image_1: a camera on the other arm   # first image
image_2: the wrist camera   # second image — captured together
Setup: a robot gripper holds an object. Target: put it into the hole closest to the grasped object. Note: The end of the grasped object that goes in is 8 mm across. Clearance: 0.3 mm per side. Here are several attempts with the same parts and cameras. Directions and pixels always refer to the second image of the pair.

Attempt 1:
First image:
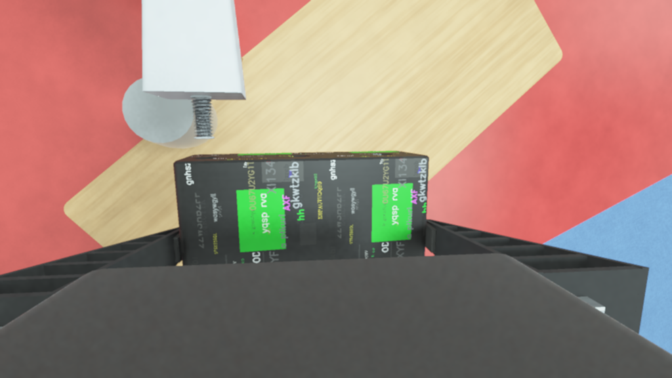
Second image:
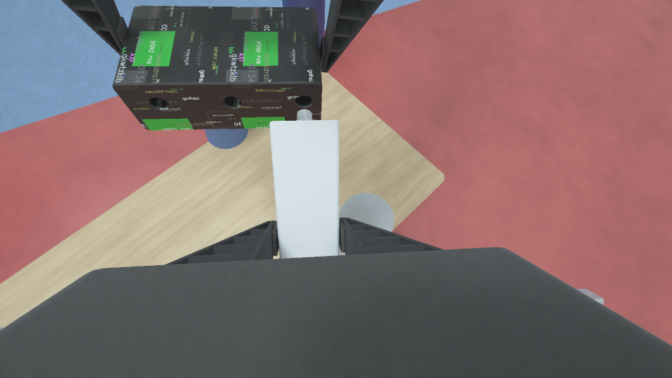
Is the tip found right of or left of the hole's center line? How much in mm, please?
0.0 mm

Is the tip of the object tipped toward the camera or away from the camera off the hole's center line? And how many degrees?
0.0°

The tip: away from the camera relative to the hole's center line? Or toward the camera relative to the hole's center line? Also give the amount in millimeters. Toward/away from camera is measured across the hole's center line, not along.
0.0 mm

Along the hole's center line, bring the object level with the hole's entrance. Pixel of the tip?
(303, 102)

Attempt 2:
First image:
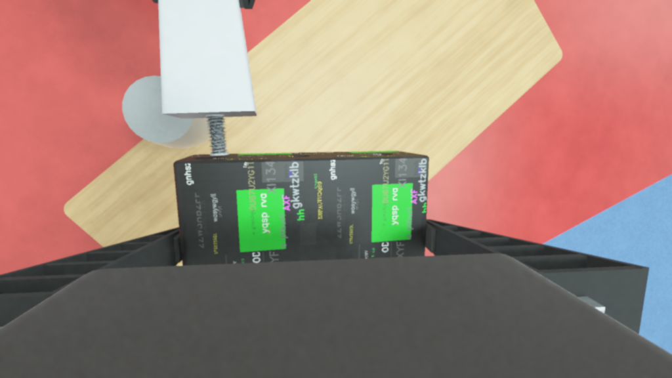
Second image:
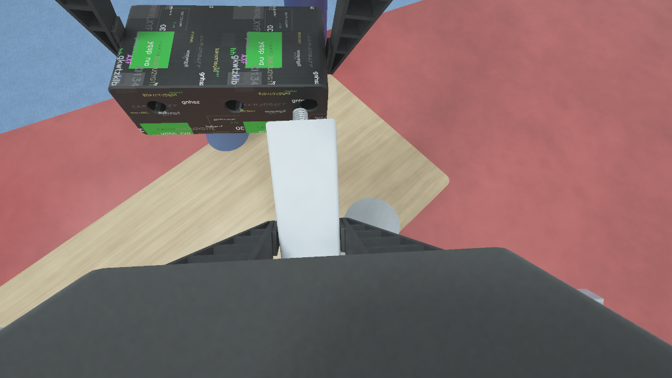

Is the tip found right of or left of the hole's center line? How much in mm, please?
Left, 4.8 mm

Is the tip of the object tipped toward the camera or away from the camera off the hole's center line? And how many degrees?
Toward, 1.3°

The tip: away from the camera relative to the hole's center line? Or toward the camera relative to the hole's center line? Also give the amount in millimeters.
Away, 4.4 mm

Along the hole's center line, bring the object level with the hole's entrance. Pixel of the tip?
(300, 111)

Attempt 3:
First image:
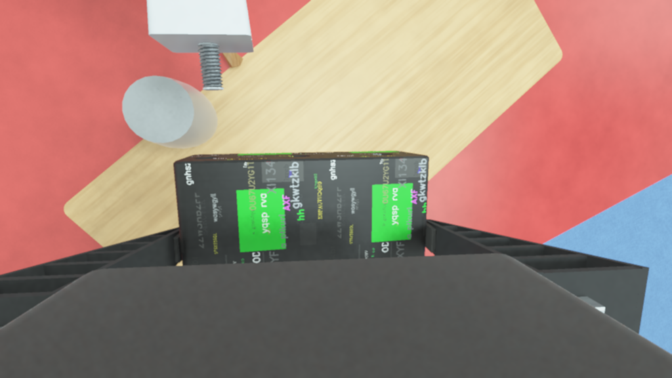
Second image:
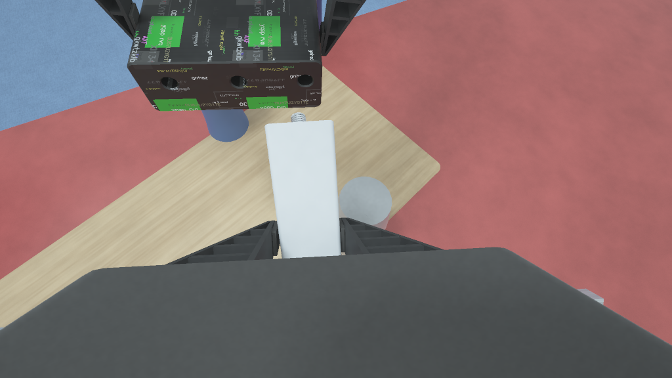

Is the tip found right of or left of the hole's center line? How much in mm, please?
Left, 4.9 mm

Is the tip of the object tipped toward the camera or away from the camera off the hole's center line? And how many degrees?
Away, 1.8°

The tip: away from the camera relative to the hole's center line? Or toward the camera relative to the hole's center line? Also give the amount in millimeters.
Toward, 1.6 mm

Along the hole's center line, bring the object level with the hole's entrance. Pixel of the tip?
(296, 79)

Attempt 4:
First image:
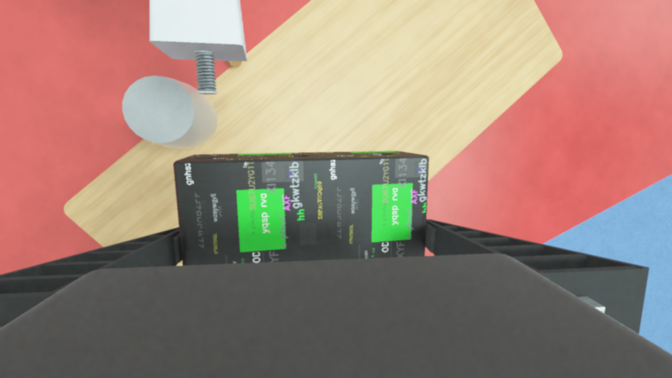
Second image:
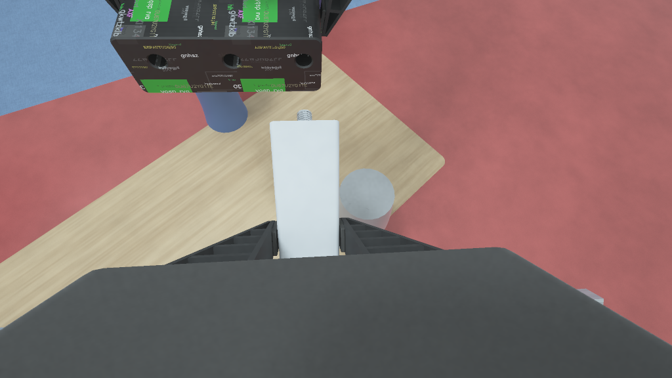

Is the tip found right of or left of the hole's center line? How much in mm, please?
Left, 0.7 mm

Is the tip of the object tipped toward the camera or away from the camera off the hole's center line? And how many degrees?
0.0°

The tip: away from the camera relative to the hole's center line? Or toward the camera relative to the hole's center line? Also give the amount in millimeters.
Away, 10.6 mm

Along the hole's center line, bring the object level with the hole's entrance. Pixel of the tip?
(302, 75)

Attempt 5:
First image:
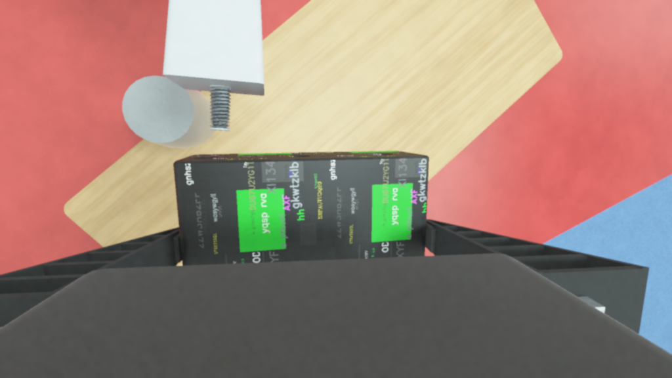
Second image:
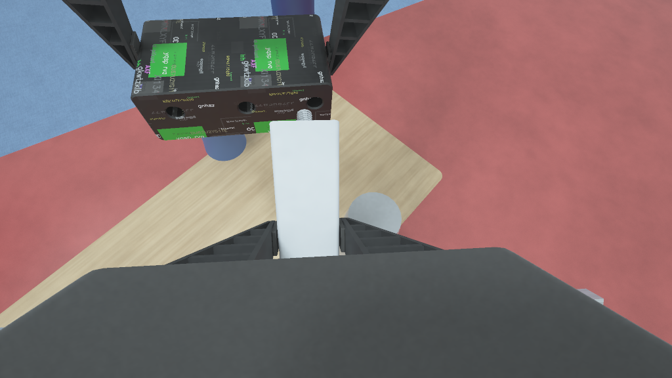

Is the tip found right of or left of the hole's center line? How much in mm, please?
Left, 6.4 mm

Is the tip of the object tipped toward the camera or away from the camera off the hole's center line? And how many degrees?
Toward, 1.7°

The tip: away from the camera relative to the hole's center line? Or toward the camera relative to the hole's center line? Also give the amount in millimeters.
Toward, 5.6 mm

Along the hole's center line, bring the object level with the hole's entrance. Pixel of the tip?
(302, 97)
